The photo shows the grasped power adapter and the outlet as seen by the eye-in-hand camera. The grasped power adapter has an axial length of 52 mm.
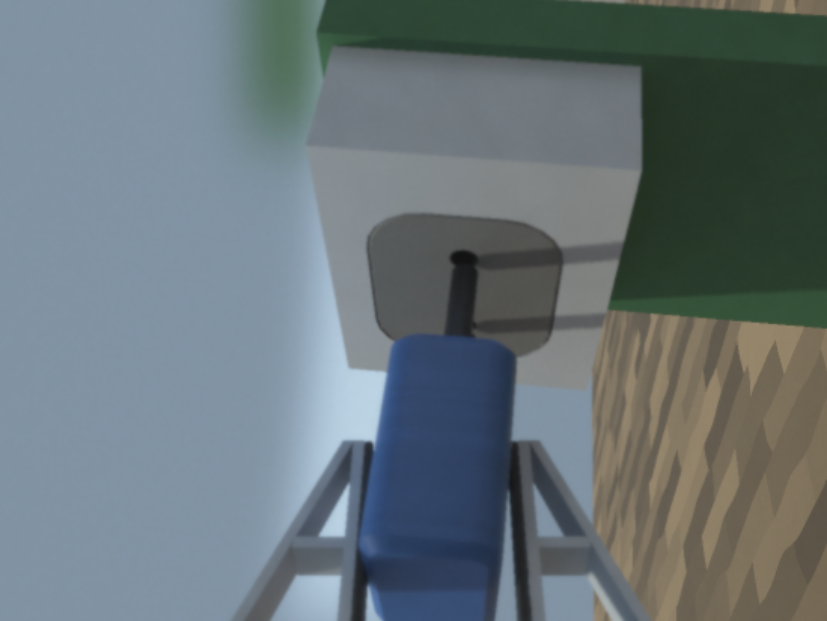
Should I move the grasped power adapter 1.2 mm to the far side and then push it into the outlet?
No. That move goes the wrong way. Move the grasped power adapter 1.2 mm to the near side. Then slide it straight in.

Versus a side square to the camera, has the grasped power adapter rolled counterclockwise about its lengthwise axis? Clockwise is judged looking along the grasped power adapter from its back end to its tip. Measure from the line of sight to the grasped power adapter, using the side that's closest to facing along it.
yes
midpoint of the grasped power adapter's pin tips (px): [464, 304]
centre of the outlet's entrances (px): [463, 293]
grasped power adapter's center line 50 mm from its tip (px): [433, 583]
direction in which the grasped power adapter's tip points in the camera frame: [0.11, -0.84, 0.54]
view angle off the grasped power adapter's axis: 54°
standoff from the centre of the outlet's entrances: 1.4 mm
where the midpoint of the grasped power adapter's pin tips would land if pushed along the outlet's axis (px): [465, 297]
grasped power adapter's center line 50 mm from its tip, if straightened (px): [430, 585]
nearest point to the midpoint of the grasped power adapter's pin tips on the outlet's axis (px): [462, 299]
